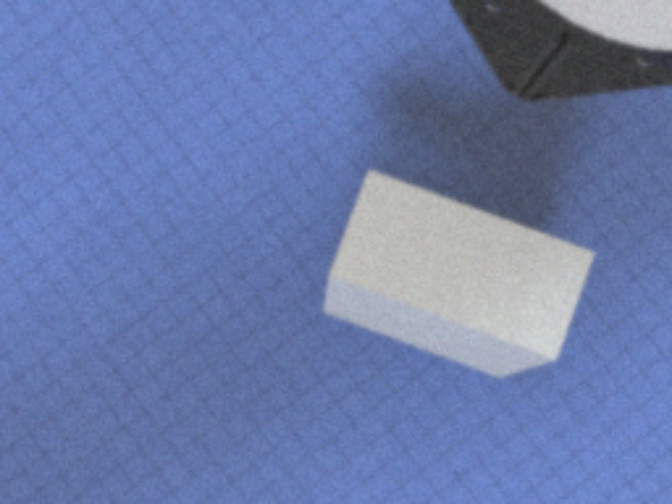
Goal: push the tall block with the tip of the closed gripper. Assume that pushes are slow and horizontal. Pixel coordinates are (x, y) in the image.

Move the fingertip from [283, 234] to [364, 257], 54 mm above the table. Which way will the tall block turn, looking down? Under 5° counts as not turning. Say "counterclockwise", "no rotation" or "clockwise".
no rotation
